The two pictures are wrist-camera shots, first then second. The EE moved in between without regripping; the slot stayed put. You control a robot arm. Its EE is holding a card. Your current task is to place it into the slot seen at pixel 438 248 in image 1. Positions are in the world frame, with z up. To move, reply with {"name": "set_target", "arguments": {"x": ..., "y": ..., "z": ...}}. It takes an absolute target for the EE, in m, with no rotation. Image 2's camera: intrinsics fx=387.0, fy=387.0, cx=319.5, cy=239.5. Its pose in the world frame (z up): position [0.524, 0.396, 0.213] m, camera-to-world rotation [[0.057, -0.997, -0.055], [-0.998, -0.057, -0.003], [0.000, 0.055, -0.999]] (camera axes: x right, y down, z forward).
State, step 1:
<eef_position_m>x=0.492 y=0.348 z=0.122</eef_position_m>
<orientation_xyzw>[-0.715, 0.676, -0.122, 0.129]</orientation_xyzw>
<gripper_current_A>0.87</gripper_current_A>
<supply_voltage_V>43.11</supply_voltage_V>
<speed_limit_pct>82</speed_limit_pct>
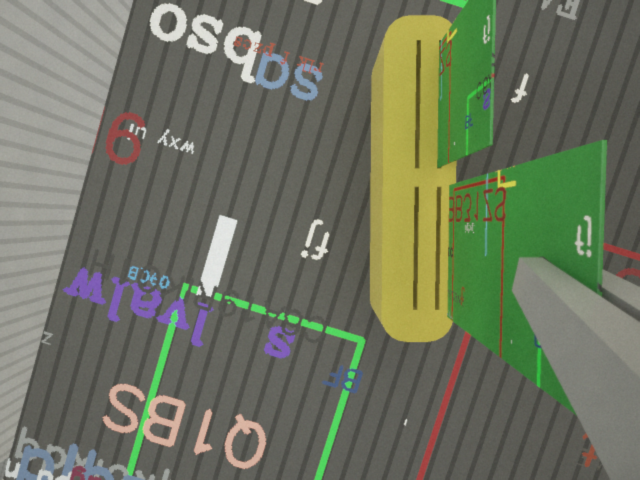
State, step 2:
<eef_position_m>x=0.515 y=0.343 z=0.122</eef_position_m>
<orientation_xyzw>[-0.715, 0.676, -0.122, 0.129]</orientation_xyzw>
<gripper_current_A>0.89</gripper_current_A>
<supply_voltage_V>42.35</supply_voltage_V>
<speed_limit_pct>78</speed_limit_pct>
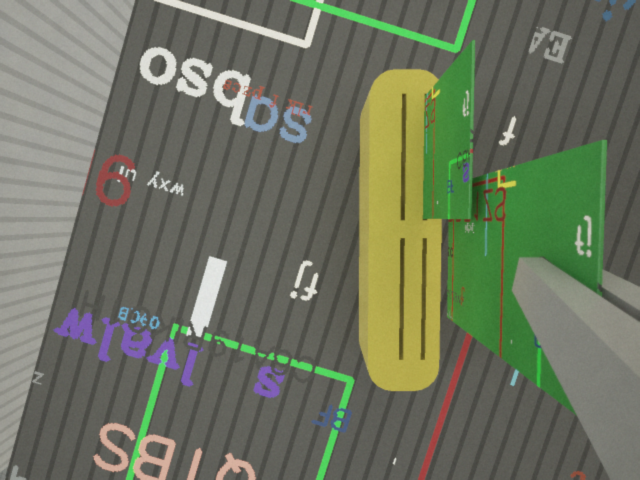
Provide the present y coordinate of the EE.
0.343 m
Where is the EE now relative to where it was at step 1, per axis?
x=0.023 y=-0.005 z=0.000
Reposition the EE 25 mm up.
{"name": "set_target", "arguments": {"x": 0.515, "y": 0.343, "z": 0.147}}
